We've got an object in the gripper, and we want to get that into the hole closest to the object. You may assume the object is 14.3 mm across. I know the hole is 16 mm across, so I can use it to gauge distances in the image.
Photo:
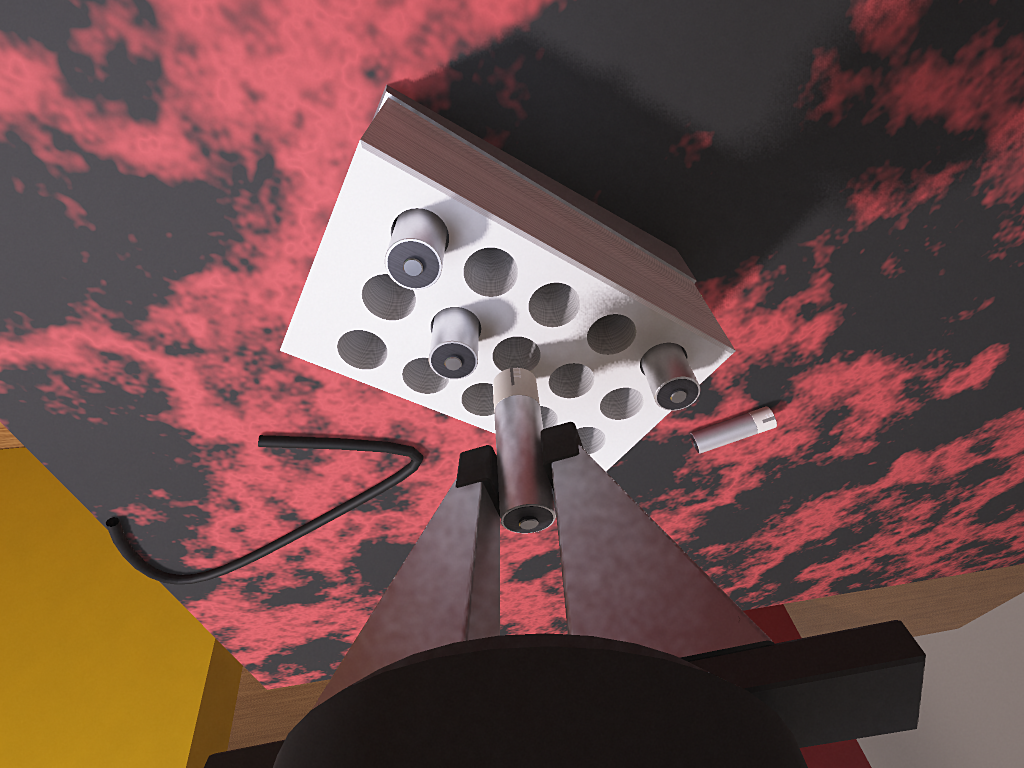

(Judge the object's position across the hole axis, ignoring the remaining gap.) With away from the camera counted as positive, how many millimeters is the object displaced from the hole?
4.8 mm
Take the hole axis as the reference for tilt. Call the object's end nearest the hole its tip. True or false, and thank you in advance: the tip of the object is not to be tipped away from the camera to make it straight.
False
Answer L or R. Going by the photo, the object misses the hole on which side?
L
